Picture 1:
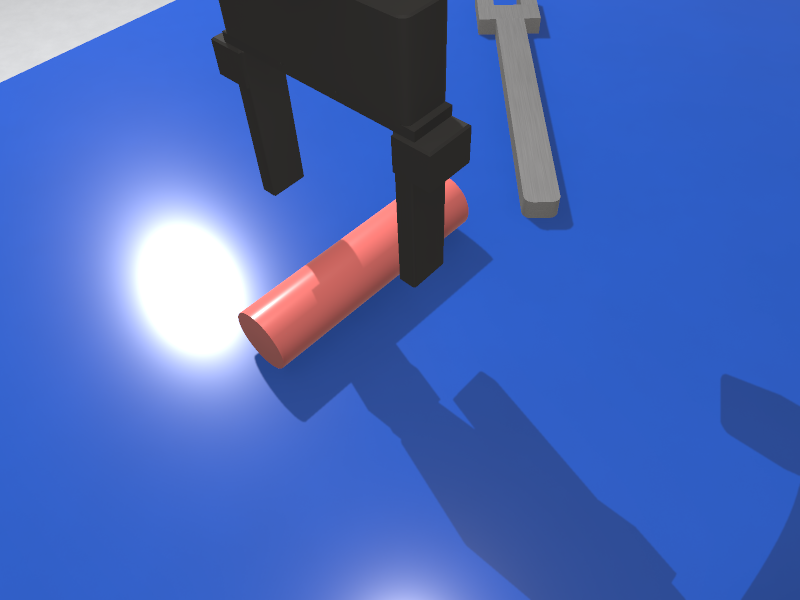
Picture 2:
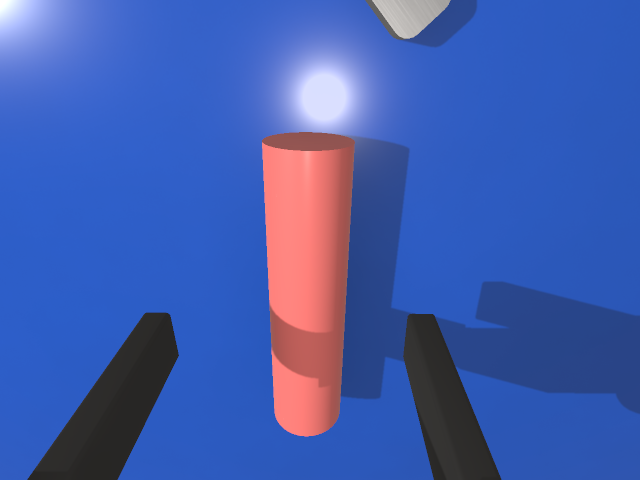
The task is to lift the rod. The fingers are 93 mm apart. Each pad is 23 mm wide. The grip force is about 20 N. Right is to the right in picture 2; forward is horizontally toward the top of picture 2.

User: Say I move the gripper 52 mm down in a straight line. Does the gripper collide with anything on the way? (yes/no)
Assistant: yes
